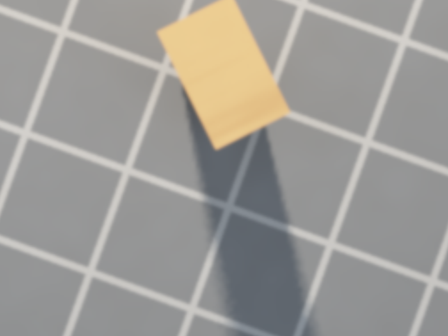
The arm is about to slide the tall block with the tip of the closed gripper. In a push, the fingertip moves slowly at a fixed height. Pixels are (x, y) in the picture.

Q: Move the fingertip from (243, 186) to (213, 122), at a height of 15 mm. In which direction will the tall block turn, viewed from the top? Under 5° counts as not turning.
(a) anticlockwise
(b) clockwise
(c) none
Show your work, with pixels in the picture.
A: In the picture, it goes mostly up.
The center of mass is at (220, 79). Projected to the push's height, it's at (219, 83).
The push's line passes left of the center of mass.
Pushing up, left of the center of mass, turns it clockwise.
Answer: b
